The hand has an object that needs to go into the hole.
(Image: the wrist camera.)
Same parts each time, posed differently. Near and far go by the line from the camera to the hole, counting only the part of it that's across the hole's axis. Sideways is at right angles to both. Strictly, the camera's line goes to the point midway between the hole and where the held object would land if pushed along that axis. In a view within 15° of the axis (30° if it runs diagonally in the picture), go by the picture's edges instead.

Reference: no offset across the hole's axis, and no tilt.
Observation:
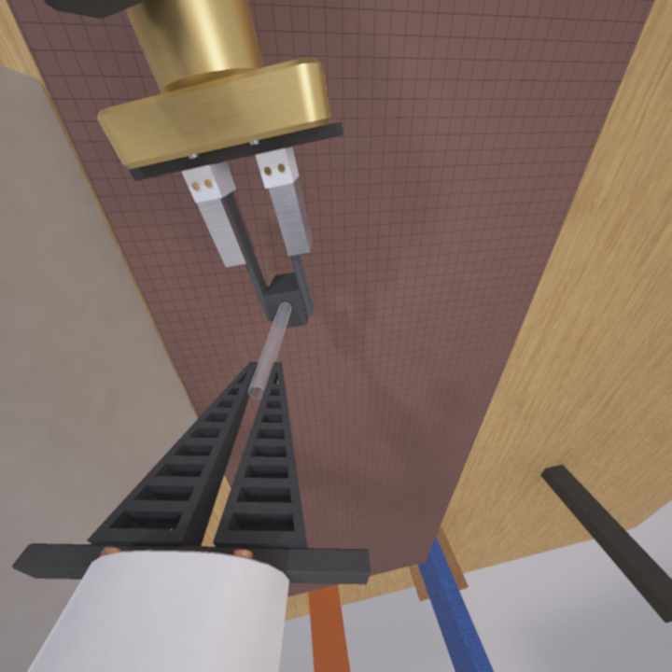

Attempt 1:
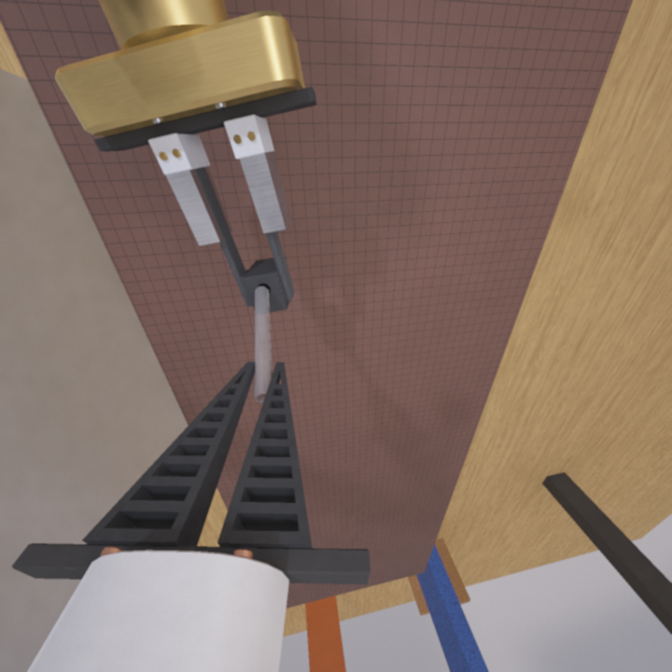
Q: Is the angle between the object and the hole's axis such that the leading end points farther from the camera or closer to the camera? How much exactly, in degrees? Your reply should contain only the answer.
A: 5° closer

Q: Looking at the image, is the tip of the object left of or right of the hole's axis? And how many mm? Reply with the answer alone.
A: 0.5 mm left

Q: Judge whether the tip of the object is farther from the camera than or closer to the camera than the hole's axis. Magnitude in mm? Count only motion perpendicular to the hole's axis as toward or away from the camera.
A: 0.0 mm

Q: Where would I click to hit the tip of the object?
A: [261, 291]

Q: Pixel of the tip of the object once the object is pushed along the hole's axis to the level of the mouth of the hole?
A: [263, 289]

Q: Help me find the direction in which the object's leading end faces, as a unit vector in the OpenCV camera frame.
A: [-0.19, -0.73, 0.65]
